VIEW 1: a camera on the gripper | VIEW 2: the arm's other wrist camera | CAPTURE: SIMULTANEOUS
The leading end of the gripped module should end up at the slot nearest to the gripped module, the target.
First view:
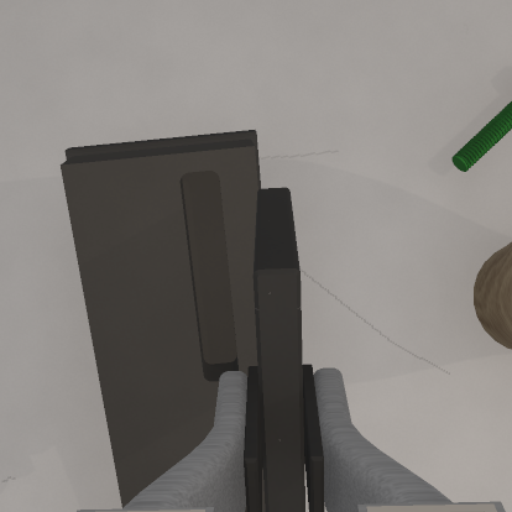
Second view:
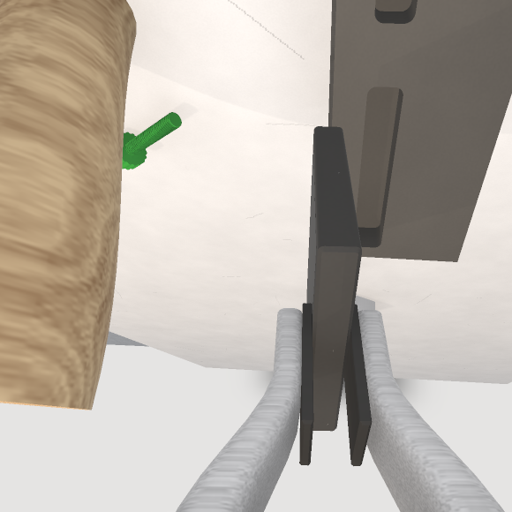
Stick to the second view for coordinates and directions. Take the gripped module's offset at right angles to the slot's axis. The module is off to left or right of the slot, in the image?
Left

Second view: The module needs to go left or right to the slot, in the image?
Right

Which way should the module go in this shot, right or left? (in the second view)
It should go right.

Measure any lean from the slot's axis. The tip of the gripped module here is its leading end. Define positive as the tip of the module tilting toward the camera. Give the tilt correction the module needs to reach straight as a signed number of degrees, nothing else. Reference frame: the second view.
4

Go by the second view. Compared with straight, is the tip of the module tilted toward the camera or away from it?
The tip is tilted 4° away from the camera.

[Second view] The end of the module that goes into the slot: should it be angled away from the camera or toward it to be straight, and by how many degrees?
Toward the camera, 4°

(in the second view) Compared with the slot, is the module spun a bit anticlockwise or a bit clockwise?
clockwise

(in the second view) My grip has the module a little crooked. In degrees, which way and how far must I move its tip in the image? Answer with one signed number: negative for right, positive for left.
-5°

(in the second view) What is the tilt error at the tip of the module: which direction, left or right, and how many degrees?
Left, 5°

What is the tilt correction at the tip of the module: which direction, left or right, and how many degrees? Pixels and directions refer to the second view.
Right, 5°
